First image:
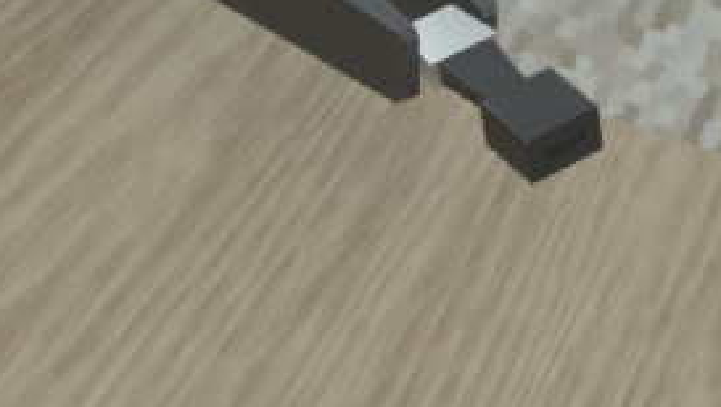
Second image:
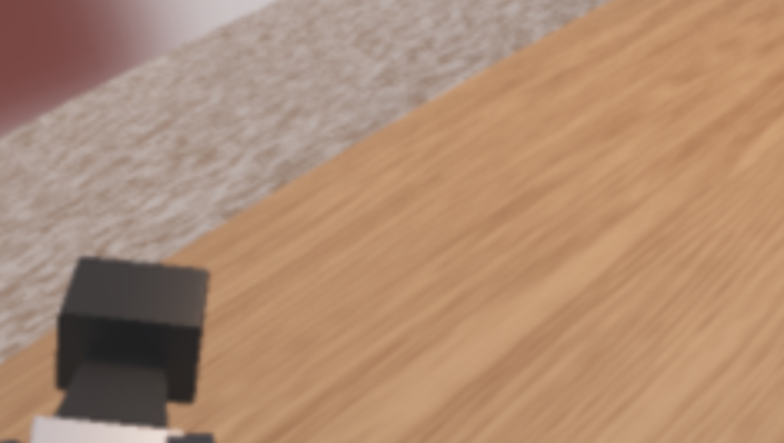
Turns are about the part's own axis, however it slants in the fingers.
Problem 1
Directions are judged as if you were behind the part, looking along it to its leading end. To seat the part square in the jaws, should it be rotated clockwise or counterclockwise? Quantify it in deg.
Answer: Counterclockwise, 10°
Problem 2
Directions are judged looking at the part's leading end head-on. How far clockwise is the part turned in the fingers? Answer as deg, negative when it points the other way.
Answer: -10
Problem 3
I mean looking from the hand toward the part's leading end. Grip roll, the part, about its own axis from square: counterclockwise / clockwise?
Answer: Clockwise
